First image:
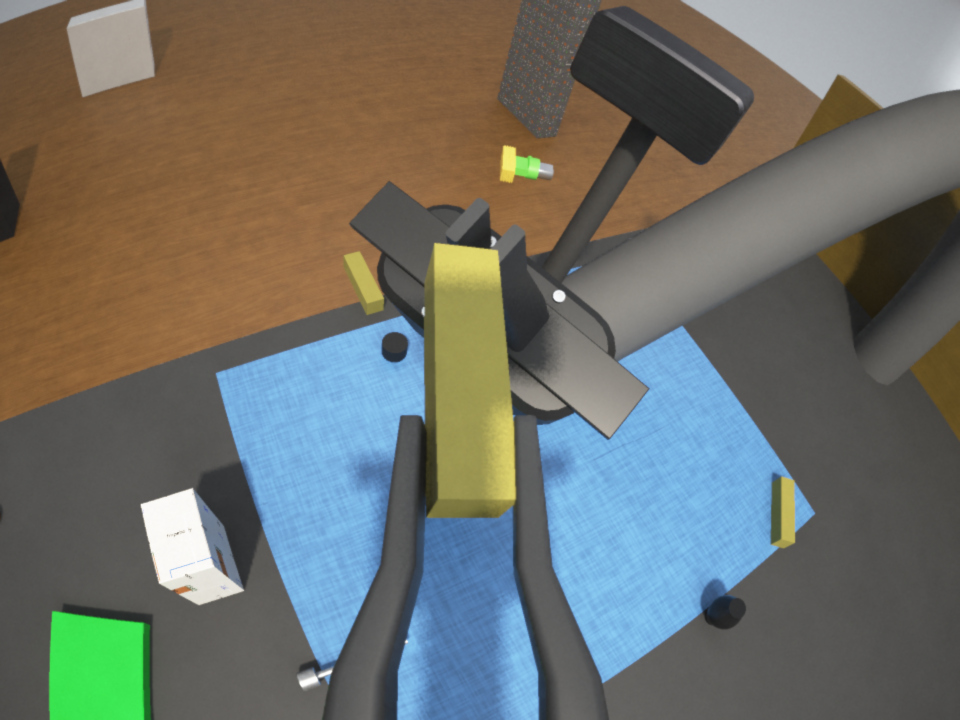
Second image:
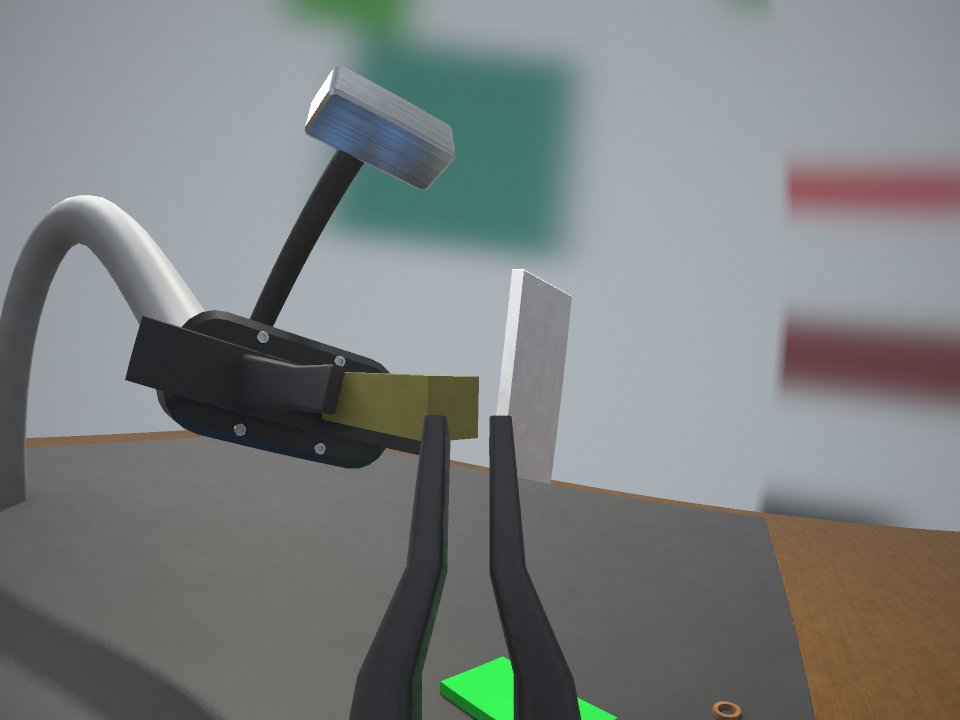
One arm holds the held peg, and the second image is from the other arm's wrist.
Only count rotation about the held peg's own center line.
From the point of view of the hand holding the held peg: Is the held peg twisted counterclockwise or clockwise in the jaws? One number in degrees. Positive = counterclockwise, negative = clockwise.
-14
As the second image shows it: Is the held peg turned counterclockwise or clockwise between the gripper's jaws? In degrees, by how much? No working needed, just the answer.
14° counterclockwise
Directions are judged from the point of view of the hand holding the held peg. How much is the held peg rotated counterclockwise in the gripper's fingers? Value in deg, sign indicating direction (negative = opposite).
-14
